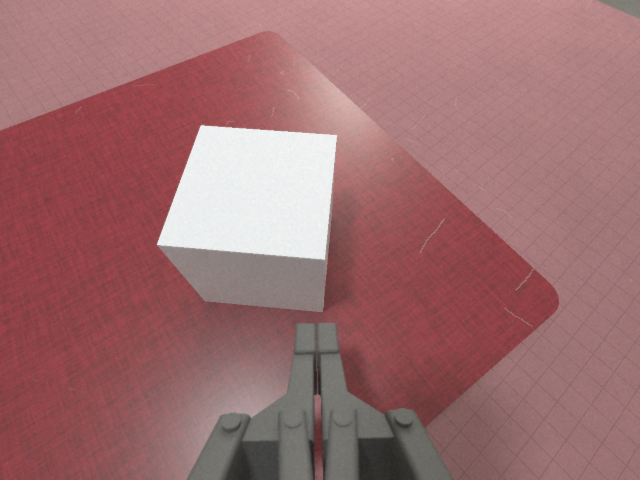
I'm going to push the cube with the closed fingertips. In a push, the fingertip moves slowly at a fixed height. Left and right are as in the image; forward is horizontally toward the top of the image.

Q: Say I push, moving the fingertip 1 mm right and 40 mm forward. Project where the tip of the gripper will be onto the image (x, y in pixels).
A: [318, 246]

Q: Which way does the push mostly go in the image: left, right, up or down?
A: up

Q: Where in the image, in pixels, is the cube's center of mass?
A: [265, 224]

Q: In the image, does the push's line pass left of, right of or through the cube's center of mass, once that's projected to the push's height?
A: Right of it

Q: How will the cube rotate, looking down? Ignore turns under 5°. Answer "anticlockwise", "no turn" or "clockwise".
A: anticlockwise

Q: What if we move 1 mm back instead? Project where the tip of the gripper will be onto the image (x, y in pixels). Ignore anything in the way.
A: [316, 348]

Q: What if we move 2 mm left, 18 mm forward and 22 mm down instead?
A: [311, 315]
